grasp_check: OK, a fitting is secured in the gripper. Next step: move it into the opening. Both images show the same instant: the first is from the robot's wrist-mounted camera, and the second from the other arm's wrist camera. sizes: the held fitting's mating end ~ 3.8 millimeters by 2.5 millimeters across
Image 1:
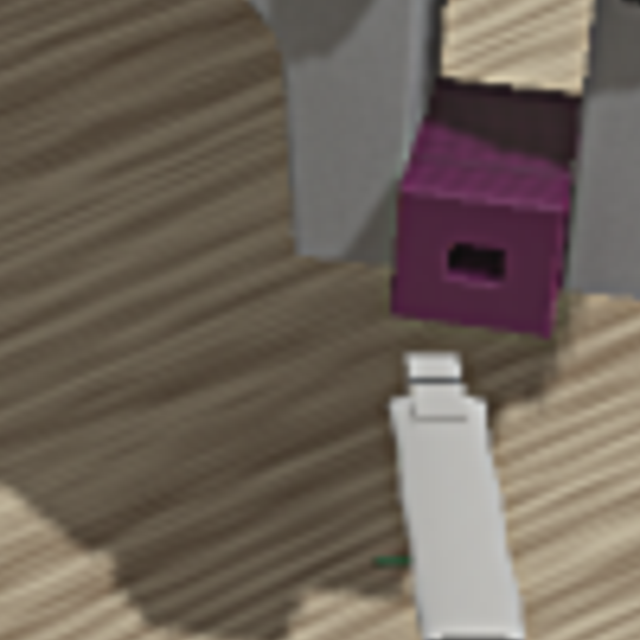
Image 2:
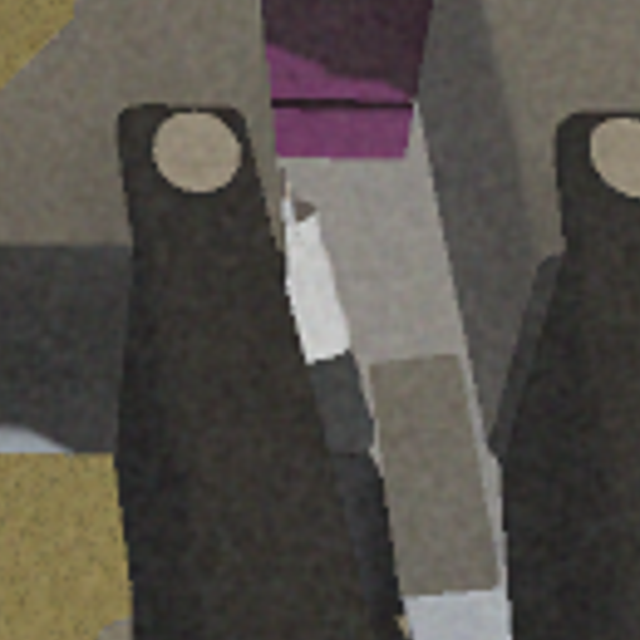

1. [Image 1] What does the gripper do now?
Tilt the fitting's rear end 15 deg left and 7 deg closer to the camera, pivoting on its tip. Shift the fitting 1.2 mm right and 2.1 mm closer to the camera. Then push it straight in.
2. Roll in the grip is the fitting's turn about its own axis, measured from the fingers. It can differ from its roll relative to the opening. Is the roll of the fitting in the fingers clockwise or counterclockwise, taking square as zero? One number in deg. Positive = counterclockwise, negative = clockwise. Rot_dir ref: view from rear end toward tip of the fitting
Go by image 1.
0
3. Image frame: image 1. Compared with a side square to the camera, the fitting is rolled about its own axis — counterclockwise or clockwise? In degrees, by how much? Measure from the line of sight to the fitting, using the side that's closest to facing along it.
Unclear from this view: somewhere between 24 deg clockwise and 12 deg counterclockwise. I'd look again from closer, or from another side.
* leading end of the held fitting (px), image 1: (430, 367)
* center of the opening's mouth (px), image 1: (475, 264)
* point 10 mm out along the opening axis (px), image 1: (459, 324)
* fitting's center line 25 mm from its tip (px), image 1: (467, 606)
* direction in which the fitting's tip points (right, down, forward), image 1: [-0.02, -0.59, 0.80]
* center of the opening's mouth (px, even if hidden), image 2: (301, 89)
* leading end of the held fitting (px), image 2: (263, 186)
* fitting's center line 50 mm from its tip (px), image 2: (341, 447)
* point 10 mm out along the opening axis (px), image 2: (289, 178)
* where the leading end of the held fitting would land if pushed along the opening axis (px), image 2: (277, 66)
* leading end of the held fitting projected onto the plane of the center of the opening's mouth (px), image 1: (453, 283)
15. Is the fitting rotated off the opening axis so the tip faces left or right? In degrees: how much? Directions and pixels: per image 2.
left, 12 deg
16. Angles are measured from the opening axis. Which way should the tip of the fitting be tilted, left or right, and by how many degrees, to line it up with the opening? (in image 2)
Right, 12 degrees
